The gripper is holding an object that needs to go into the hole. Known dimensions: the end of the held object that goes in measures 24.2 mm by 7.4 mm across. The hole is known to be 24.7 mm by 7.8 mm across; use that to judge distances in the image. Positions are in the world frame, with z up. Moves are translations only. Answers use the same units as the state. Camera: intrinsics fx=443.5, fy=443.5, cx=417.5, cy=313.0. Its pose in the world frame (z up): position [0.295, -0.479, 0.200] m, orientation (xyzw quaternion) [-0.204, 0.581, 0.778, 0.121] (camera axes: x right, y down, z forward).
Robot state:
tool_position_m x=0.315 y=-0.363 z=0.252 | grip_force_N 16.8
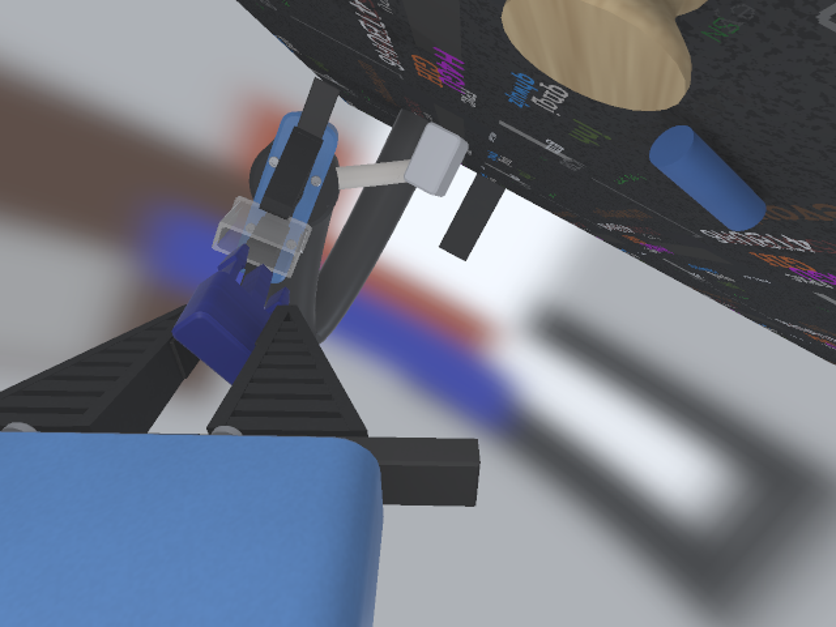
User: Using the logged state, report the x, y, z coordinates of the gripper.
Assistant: x=0.315 y=-0.363 z=0.252
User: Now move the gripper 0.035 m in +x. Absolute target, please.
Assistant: x=0.350 y=-0.363 z=0.252
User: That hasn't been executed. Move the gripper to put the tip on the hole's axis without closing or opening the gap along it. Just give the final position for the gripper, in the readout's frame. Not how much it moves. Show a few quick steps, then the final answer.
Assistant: Now at x=0.315 y=-0.363 z=0.252
Move by x=0.004 y=-0.001 z=-0.004
x: 0.315 + 0.004 = 0.319
y: -0.363 - 0.001 = -0.364
z: 0.252 - 0.004 = 0.248
=> x=0.319 y=-0.364 z=0.248
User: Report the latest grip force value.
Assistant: 16.8 N
